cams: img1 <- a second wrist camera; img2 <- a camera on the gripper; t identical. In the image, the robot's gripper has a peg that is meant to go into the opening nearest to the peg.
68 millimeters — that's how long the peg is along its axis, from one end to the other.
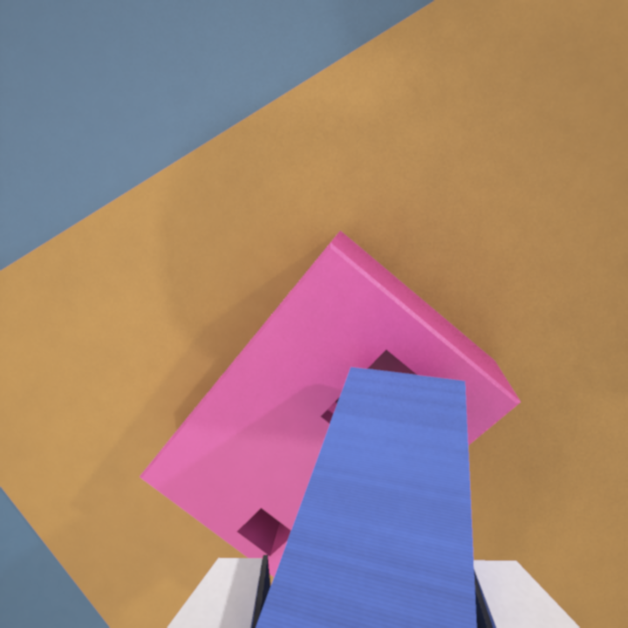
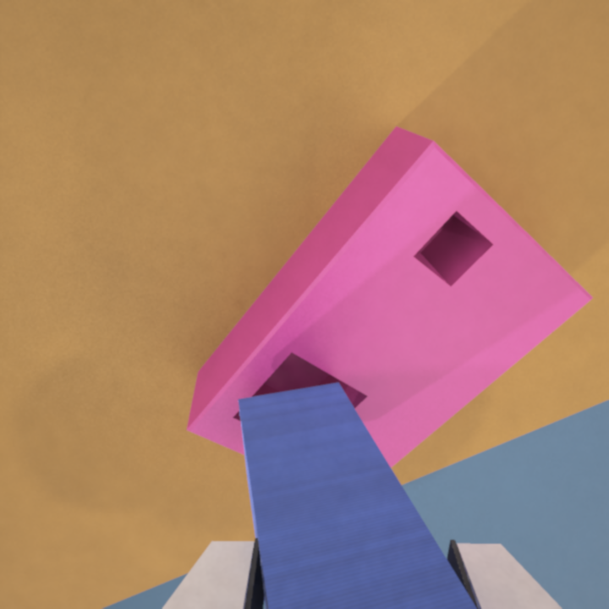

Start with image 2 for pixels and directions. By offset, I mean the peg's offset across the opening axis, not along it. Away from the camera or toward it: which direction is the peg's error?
Away from the camera.
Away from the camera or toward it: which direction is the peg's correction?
Toward the camera.
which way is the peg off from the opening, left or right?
left
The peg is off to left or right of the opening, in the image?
Left
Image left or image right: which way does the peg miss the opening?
Image left
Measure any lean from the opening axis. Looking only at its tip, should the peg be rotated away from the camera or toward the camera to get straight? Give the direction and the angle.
Toward the camera, 10°
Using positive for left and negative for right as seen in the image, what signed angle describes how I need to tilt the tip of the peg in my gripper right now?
-8°
